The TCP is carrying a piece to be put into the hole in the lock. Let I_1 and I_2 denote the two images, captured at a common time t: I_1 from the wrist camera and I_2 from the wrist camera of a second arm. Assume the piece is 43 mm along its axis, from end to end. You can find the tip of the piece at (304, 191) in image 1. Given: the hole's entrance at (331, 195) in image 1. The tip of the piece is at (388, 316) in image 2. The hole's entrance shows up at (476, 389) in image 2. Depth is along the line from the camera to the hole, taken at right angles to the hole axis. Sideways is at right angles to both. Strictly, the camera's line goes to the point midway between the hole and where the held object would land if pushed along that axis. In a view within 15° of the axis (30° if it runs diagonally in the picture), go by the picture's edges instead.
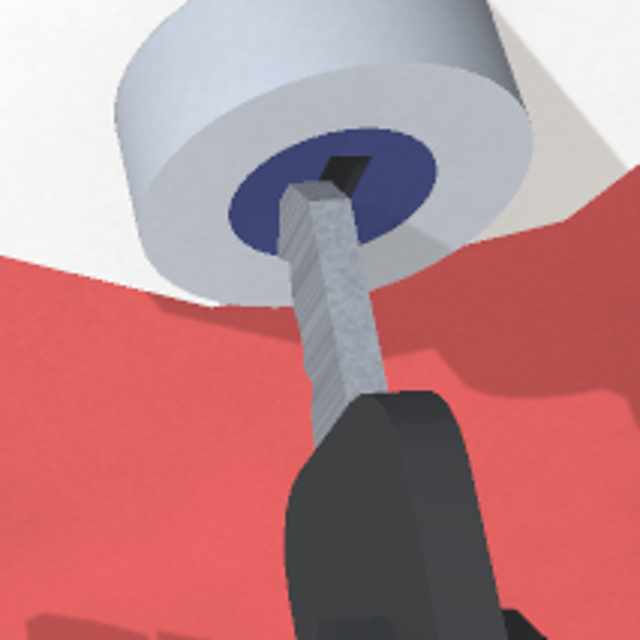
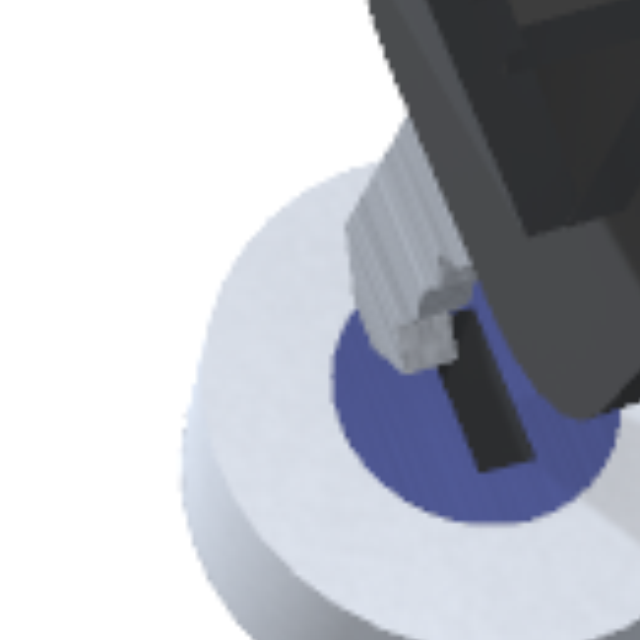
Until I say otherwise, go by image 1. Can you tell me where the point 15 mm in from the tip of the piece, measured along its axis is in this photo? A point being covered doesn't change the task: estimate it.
(343, 394)

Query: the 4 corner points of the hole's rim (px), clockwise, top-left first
(329, 156), (372, 155), (333, 232), (292, 233)

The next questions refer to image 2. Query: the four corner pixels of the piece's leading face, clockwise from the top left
(354, 300), (404, 285), (423, 331), (372, 347)

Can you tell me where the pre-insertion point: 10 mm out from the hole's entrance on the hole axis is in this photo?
(516, 292)

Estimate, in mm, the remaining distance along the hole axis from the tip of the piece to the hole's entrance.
2.5 mm

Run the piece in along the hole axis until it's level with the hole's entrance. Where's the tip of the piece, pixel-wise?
(380, 340)

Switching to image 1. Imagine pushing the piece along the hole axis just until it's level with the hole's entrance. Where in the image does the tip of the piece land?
(296, 162)

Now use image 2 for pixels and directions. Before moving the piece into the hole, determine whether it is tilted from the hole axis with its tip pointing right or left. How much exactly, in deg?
6° left

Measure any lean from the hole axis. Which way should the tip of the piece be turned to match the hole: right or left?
Right

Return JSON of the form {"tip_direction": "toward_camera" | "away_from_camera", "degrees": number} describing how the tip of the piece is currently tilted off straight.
{"tip_direction": "away_from_camera", "degrees": 7}

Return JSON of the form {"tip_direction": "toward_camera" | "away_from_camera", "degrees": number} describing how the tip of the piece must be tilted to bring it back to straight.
{"tip_direction": "toward_camera", "degrees": 7}

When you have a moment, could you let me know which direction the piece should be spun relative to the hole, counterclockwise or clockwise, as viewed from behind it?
Clockwise

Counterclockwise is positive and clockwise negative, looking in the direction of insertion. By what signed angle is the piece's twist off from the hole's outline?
+3°

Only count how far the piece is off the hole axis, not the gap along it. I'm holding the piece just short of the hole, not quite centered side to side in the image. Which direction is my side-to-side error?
Leftward.

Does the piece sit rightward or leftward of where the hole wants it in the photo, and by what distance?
Leftward, 5.1 mm

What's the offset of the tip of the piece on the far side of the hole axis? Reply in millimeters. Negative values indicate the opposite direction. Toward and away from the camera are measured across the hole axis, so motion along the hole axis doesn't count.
0.6

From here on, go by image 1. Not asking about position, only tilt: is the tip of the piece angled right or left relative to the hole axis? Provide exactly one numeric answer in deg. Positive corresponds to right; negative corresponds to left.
4

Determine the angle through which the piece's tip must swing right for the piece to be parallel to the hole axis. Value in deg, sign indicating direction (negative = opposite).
-4
